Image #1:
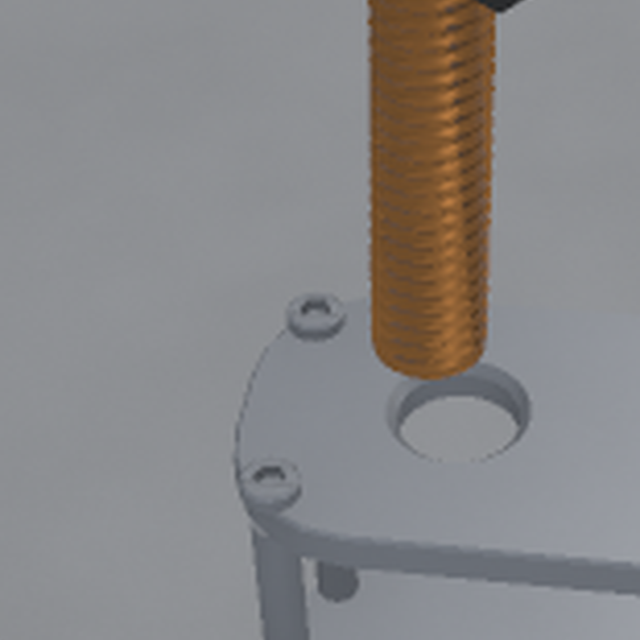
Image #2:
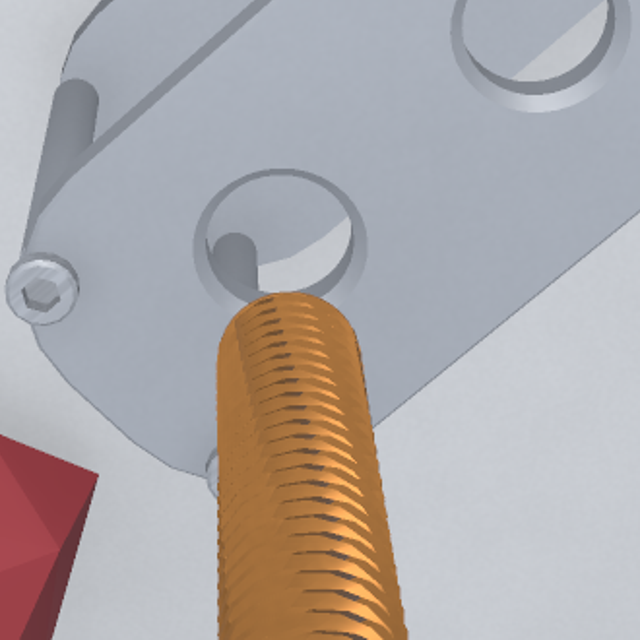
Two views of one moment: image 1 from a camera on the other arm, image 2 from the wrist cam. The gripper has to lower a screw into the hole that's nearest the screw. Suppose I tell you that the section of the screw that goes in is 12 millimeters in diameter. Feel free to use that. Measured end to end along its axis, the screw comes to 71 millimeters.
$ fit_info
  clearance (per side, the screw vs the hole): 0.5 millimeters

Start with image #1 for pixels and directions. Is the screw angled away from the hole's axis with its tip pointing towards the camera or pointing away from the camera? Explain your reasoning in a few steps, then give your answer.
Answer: Tip at (428, 344)
30 mm back along its center line: (431, 103)
If it were straight, that would be at (418, 110)
The difference has a component of 7.3 px away from the camera
At about 6.45 px/mm, that's 7.3 / 6.45 = 1.1 mm
Its tail end leans asin(1.1 / 30) = 2° that way, so its tip points towards the camera
Final answer: Towards

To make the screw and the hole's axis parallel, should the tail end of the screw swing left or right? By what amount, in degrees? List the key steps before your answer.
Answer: Tip at (428, 344)
30 mm back along its center line: (431, 103)
If it were straight, that would be at (418, 110)
The difference has a component of 13.4 px right
At about 10.61 px/mm, that's 13.4 / 10.61 = 1.3 mm
Its tail end leans asin(1.3 / 30) = 2° that way, so its tip points left
Final answer: Left, 2°

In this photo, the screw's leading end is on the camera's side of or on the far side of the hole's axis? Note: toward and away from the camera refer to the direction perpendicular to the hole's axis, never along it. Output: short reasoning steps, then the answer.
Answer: Image #1: tip at (428, 344), hole at (458, 410)
Image #2: tip at (288, 354), hole at (280, 248)
Let g be the gap along the axis, d the offset away from image #1's camera, and s the offset to the right in image #1
s ≈ -2.7 mm
In image #1 it looks 6.8 mm out along the axis: 0.71 g + 0.7 d + 0.01 s = 6.8
In image #2 it looks 8.6 mm out along the axis: 0.44 g - 0.6 d - 0.67 s = 8.6
Solving: g = 12.1 mm, d = -2.5 mm
Final answer: Camera's side
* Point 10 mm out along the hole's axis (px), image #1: (455, 340)
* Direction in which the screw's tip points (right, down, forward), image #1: [0.02, 0.82, 0.58]
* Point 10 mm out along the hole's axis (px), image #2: (284, 303)
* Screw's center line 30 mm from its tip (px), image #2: (305, 558)
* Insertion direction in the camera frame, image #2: [-0.02, -0.31, 0.95]
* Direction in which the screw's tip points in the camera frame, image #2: [-0.02, -0.25, 0.97]
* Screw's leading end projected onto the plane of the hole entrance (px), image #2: (283, 286)
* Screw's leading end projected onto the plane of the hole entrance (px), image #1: (432, 427)
